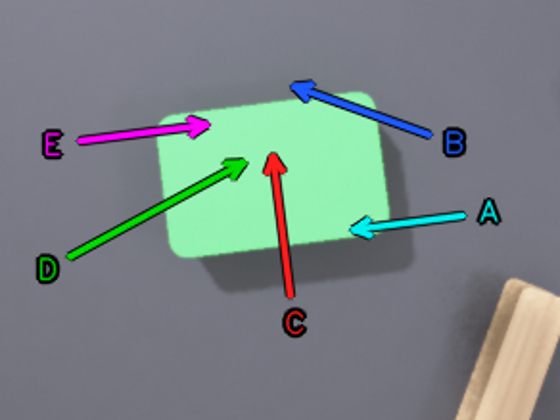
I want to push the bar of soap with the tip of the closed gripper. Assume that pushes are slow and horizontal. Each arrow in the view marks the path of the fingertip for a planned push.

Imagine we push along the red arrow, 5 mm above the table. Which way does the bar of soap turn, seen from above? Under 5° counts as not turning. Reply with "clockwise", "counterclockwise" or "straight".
straight
